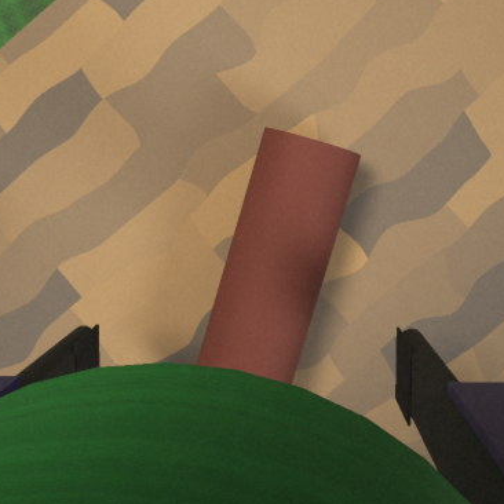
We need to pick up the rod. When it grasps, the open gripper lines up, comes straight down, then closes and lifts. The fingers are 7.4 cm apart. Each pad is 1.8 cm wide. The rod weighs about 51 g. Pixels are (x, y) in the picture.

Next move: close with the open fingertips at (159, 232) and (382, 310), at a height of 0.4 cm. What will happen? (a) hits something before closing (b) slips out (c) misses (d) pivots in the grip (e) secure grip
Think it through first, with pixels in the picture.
Way in: clear.
The fingers overlap it by 2.5 cm from their tips.
Width at the pads: 2.9 cm
Once gripped, the pads press on it head-on.
Weight: about 51 g
Center of mass: (271, 279), 0.0 cm horizontally from the middle of where it's gripped
The pads can hold that.
Answer: e
